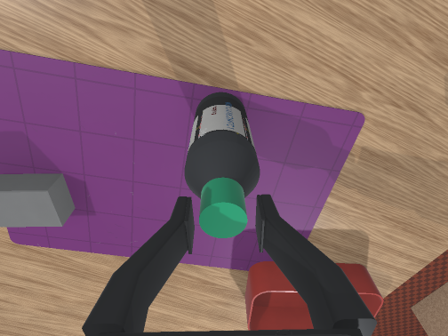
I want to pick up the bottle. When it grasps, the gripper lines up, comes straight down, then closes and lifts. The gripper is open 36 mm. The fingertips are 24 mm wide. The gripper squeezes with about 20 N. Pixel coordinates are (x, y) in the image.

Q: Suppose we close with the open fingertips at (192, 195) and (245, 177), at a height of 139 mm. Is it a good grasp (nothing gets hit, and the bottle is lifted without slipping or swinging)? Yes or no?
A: Yes
